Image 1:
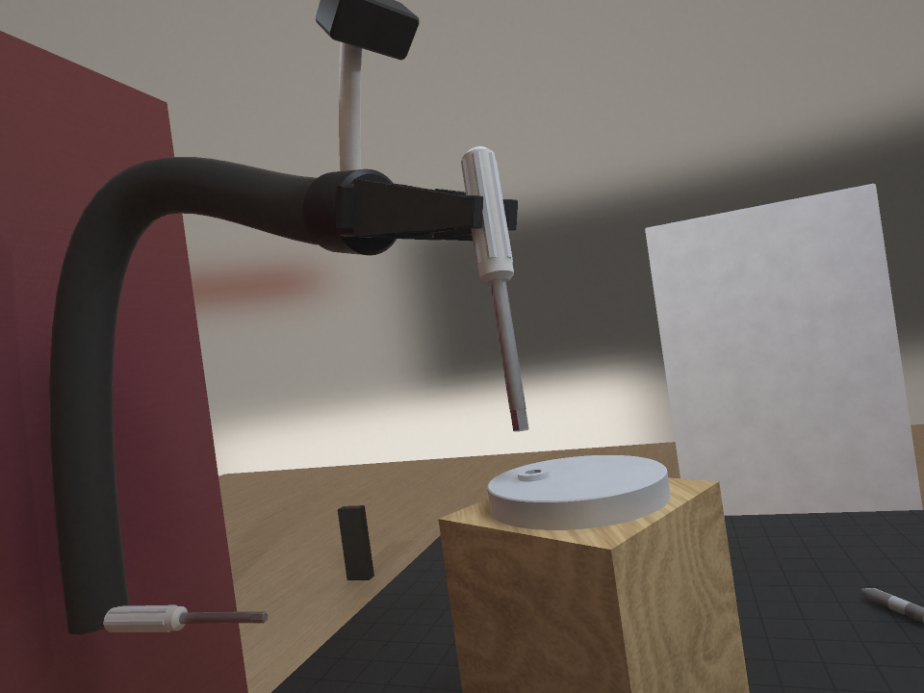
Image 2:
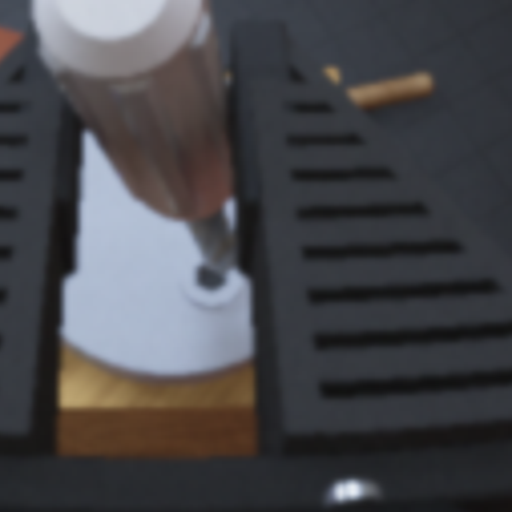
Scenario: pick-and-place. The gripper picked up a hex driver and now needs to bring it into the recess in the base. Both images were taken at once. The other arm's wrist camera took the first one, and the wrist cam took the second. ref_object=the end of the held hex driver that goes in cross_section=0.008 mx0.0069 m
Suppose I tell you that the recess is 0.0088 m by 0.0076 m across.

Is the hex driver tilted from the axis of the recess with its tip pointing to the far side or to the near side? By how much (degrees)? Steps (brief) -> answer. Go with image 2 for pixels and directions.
Tip at (222, 258)
50 mm back along its center line: (201, 207)
If it were straight, that would be at (237, 169)
The difference has a component of 40.4 px to the near side
At about 5.08 px/mm, that's 40.4 / 5.08 = 8.0 mm
Its upper end leans asin(8.0 / 50) = 9° that way, so its tip points to the far side
Answer: 9 degrees to the far side
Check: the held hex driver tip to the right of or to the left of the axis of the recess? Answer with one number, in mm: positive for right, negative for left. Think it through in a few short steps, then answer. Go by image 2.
Tip at (222, 258), recess at (211, 275)
Gap along the axis ≈ 19.9 mm
Pushed straight in, it lands at (218, 285)
Its miss has a component of 8.7 px right
Scale that way ≈ 4.24 px/mm
Offset = 8.7 / 4.24 = 2.1 mm
Answer: 2.1
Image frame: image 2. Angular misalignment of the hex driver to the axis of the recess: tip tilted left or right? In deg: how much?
6 degrees right
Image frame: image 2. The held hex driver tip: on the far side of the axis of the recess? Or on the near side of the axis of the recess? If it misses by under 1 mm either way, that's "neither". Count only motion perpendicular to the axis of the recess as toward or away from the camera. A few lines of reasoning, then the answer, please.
Image 2: tip at (222, 258), recess at (211, 275)
Image 1: tip at (521, 430), recess at (533, 471)
Let g be the gap along the axis, d the offset away from image 2's camera, and s the offset to the right in image 2
s ≈ 2.0 mm
In image 2 it looks 4.2 mm out along the axis: 0.31 g + 0.95 d - 0.01 s = 4.2
In image 1 it looks 19.5 mm out along the axis: 0.98 g - 0.17 d - 0.14 s = 19.5
Solving: g = 19.8 mm, d = -2.0 mm
Answer: Near side
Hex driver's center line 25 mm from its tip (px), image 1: (513, 379)
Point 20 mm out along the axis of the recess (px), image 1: (527, 430)
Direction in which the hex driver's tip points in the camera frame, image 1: [0.14, 0.97, -0.20]
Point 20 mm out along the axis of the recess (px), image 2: (215, 248)
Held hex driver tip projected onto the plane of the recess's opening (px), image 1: (527, 472)
